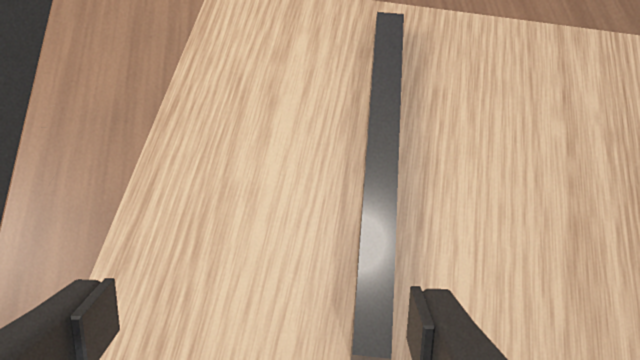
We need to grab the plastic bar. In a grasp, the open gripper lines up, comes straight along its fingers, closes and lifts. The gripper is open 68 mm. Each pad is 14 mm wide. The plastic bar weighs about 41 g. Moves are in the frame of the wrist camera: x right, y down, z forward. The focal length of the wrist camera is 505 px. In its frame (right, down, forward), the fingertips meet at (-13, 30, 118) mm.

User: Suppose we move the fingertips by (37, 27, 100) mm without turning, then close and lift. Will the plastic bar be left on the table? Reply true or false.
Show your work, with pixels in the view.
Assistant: Open fingertips: (295, 310) and (452, 314)
Their height above the table: 13 mm
Way in: clear.
The fingers overlap it by 9 mm from their tips.
Width at the pads: 16 mm
Once gripped, the pads press on it about 5° from head-on.
Weight: about 41 g
Center of mass: (381, 160)
The pads can hold that.
Answer: false

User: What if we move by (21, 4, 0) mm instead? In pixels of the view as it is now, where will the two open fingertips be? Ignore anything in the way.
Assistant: (205, 320) and (495, 328)

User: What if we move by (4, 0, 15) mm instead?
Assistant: (156, 290) and (413, 296)

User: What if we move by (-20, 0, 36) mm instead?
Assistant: (101, 274) and (322, 280)

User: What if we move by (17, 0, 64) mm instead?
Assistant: (236, 260) and (423, 265)

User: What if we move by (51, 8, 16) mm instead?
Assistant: (332, 319) and (587, 326)

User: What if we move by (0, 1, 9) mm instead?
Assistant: (131, 298) and (400, 305)

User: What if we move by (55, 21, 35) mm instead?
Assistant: (343, 345) and (567, 352)
